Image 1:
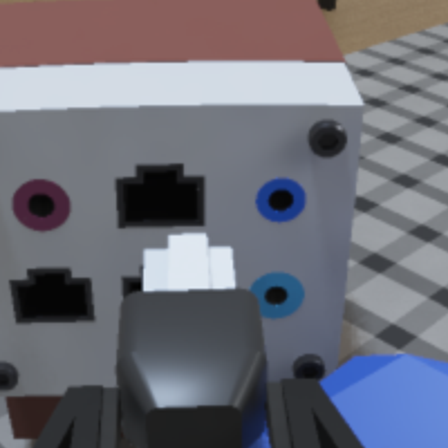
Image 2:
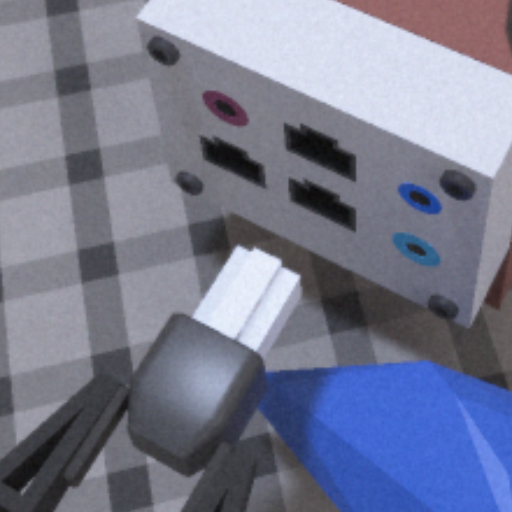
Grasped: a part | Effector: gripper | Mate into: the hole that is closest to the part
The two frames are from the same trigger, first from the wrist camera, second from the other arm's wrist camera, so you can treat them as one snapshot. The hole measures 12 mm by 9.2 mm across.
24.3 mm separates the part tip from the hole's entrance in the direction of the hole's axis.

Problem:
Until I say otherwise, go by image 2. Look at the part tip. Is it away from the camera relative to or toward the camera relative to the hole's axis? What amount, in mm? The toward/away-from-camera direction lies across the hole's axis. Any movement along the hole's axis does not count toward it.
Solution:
4.1 mm toward
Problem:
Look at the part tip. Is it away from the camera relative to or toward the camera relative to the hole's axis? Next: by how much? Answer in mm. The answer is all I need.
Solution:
4.1 mm toward
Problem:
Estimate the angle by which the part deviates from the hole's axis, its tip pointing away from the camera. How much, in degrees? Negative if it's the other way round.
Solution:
0
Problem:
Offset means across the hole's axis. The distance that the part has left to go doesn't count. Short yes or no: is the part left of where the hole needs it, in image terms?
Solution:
No
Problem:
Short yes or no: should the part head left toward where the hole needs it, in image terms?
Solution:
Yes
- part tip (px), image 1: (188, 268)
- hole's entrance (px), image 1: (160, 202)
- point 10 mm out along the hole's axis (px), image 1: (159, 233)
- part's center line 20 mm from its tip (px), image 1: (191, 360)
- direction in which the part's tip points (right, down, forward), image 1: [-0.09, -0.61, 0.79]
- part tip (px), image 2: (270, 269)
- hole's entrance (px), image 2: (320, 152)
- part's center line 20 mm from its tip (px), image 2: (205, 376)
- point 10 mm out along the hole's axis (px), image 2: (292, 197)
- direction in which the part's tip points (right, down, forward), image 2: [0.47, -0.68, 0.57]
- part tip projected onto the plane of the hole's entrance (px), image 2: (341, 153)
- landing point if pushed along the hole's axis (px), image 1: (186, 185)
